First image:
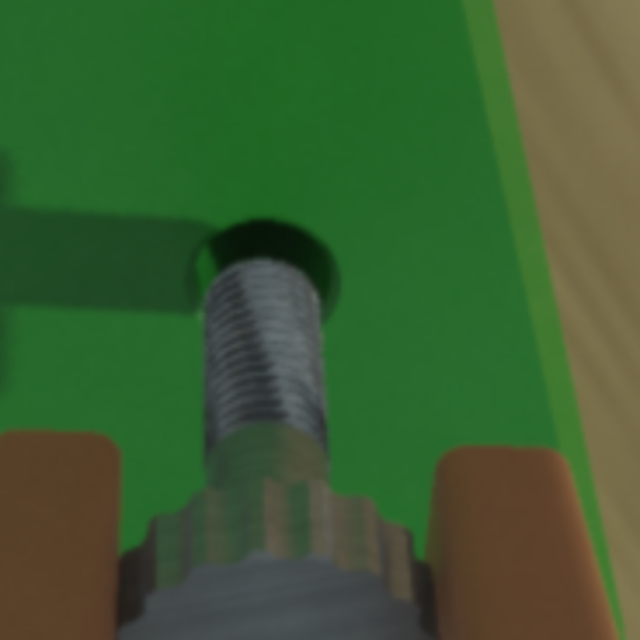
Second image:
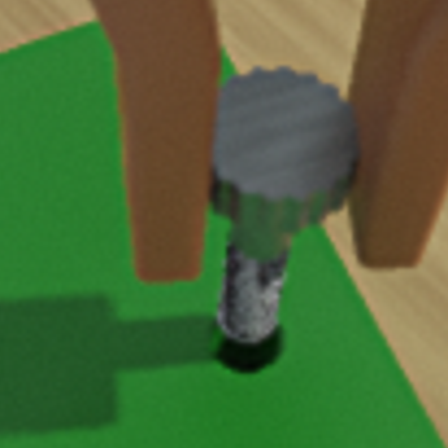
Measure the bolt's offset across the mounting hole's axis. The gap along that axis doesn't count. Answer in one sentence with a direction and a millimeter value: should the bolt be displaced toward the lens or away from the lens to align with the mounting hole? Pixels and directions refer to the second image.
It should be displaced 0.7 mm toward the lens.
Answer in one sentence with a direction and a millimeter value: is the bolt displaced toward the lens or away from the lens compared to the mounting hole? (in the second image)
It is displaced 0.7 mm away from the lens.
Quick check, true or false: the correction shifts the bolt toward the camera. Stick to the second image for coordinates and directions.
True
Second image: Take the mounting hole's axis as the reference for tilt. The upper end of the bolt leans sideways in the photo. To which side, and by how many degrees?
Right, 4°
